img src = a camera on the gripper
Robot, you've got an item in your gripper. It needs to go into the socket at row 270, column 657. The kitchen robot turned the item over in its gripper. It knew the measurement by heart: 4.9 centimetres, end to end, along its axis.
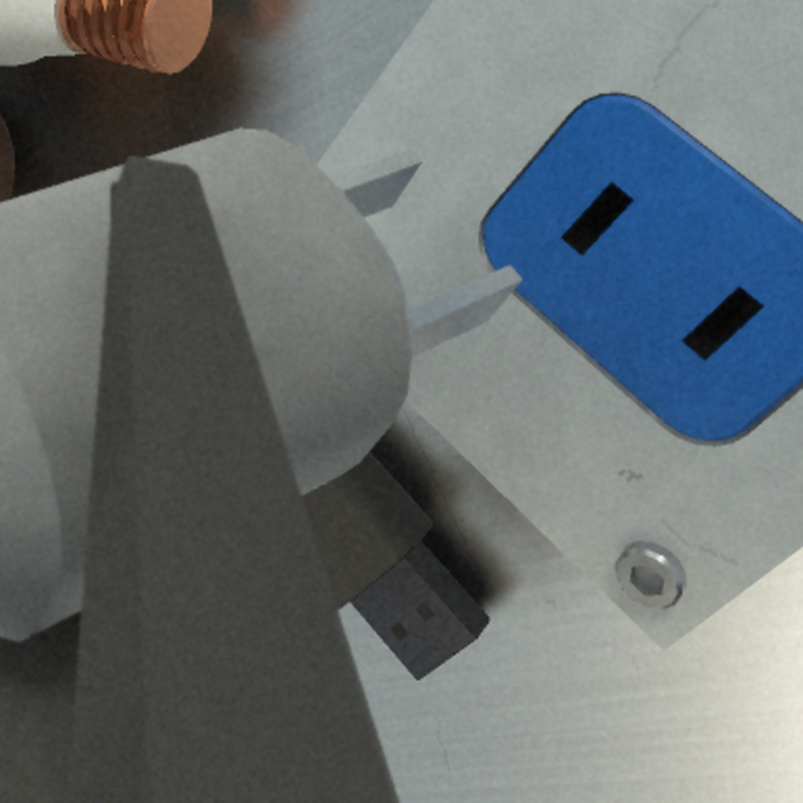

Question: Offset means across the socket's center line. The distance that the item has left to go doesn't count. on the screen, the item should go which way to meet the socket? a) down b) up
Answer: a
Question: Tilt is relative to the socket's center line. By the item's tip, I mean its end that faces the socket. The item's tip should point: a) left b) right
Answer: a
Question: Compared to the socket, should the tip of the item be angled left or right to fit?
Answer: Left.
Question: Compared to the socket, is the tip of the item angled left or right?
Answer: Right.
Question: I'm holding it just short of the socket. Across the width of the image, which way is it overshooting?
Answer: To the left.
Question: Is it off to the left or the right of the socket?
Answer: left
